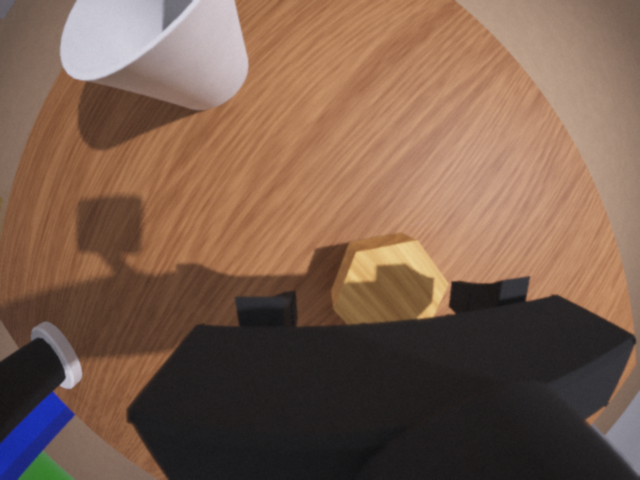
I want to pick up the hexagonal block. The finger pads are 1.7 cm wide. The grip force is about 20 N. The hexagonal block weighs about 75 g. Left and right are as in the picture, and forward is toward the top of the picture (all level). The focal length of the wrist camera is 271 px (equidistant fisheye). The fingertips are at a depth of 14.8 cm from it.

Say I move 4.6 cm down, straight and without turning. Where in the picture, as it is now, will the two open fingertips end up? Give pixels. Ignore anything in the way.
[301, 279] and [423, 272]

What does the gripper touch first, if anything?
The hexagonal block

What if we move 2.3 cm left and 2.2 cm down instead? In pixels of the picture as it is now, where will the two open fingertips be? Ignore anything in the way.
[263, 290] and [403, 284]

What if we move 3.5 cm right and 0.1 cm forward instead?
[359, 302] and [494, 288]

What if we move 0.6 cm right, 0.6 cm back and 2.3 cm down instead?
[308, 299] and [441, 290]

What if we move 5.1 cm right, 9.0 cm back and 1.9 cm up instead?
[377, 433] and [493, 408]
